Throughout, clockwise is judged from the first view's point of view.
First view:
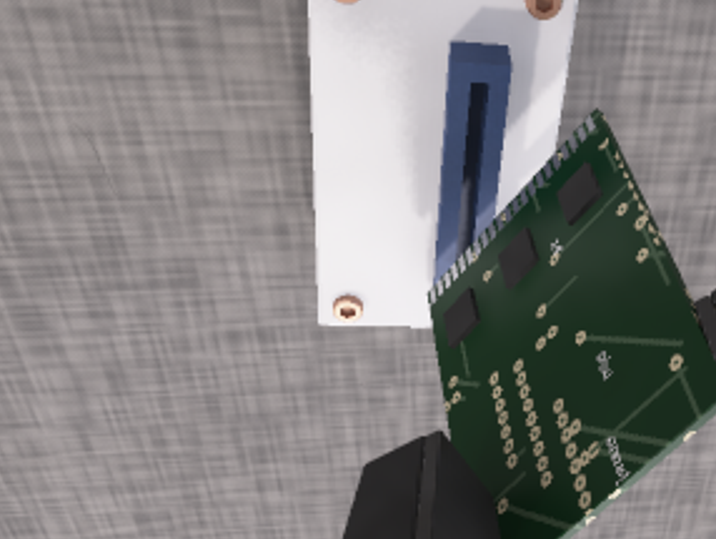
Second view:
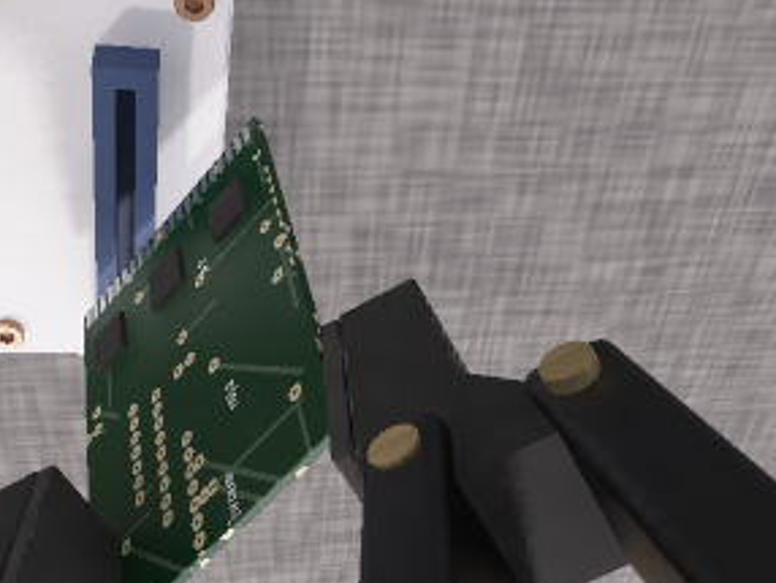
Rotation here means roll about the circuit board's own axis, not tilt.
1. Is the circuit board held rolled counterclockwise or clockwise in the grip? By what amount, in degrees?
21 degrees counterclockwise
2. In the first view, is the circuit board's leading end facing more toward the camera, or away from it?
Away
